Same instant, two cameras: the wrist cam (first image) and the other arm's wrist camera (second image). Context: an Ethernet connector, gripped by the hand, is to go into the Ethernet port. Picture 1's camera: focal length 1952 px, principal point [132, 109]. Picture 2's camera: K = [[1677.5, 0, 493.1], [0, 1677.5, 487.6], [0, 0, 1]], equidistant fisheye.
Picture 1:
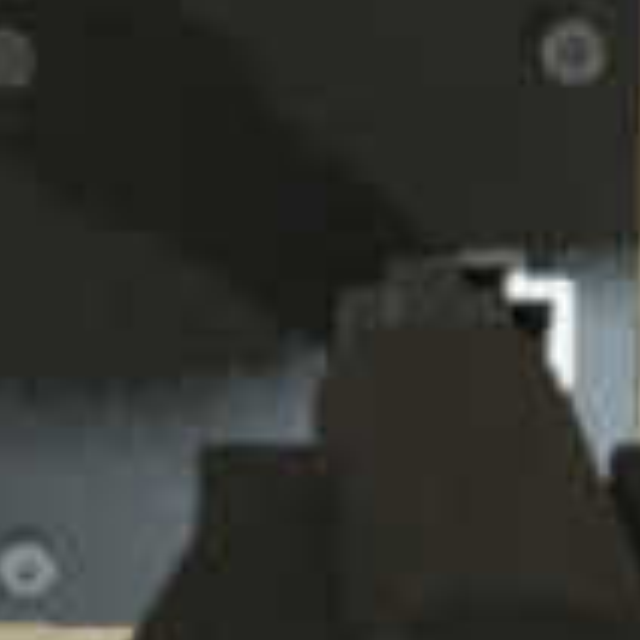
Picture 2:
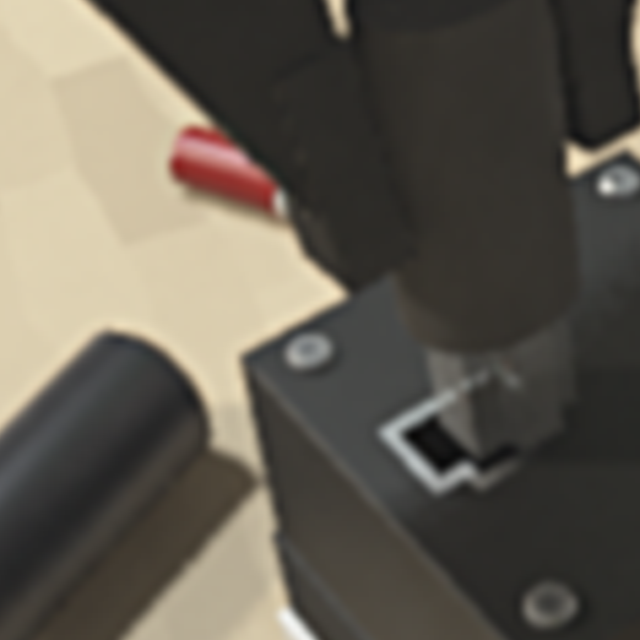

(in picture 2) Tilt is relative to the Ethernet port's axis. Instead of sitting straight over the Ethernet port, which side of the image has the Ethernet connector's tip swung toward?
Right
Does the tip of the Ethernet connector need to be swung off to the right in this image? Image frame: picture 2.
No.
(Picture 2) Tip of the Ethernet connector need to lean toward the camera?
No
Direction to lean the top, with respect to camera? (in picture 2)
Toward the camera.
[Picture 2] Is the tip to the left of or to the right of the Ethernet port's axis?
Right
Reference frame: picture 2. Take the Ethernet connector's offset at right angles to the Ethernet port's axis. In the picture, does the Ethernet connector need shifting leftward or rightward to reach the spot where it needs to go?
It needs shifting leftward.
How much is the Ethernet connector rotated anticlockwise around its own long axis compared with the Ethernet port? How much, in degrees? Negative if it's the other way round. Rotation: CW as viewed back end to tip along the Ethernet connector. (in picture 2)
-2
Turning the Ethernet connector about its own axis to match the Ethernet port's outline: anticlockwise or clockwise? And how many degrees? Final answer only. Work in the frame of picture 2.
2 degrees anticlockwise
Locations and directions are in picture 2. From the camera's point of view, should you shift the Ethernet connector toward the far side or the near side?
The near side
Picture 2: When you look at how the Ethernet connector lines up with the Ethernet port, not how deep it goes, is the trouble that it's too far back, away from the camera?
Yes
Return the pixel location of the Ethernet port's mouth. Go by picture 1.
[469, 343]
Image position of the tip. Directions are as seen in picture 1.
[417, 328]
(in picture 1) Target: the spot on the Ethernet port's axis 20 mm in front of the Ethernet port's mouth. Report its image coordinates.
[495, 441]
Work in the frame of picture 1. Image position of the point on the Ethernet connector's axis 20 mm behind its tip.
[447, 450]
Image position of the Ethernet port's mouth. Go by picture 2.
[469, 425]
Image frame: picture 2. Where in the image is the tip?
[508, 411]
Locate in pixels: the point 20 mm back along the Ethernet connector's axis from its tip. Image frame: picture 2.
[484, 256]
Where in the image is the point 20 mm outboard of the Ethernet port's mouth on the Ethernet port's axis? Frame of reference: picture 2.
[459, 278]
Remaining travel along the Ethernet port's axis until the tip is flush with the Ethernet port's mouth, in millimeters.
1 mm
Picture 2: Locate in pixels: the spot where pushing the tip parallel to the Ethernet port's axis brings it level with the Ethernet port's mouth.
[509, 415]
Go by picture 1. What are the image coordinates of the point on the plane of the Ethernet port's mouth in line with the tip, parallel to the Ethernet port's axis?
[416, 326]
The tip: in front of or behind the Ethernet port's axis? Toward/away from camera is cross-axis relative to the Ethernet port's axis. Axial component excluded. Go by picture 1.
In front
